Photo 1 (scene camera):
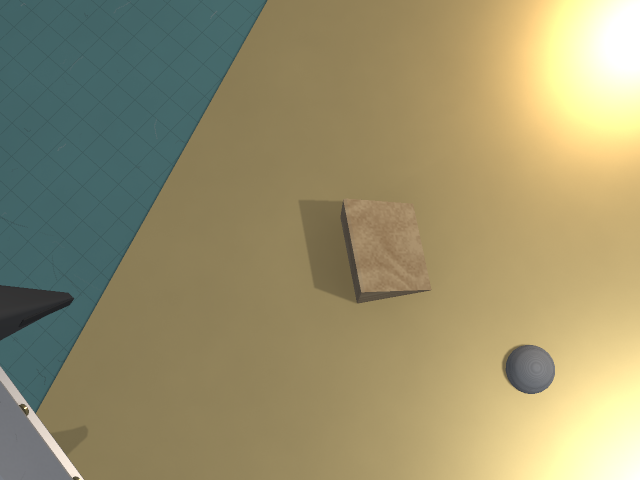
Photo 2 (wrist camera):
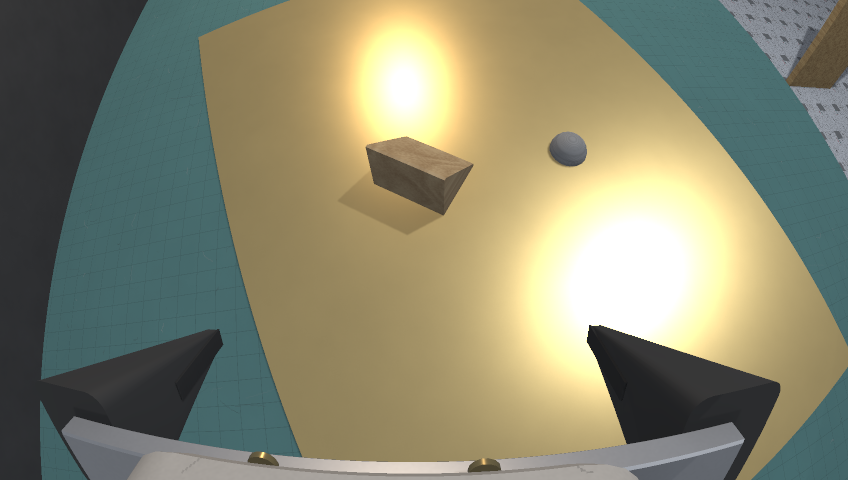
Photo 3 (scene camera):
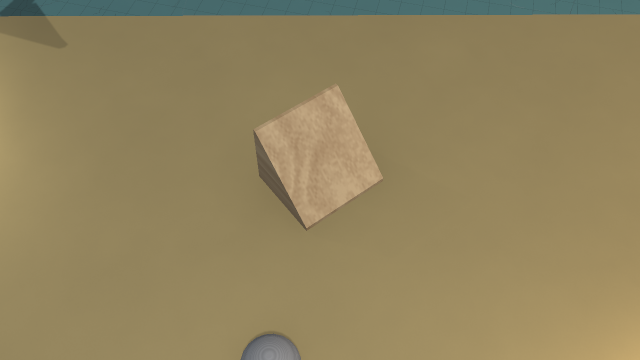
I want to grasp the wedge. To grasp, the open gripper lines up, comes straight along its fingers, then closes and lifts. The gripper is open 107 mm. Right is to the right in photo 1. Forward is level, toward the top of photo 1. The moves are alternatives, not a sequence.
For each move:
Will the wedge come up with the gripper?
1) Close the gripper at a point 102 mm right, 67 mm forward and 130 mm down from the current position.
No.
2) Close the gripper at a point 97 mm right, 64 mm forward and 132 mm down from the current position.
No.
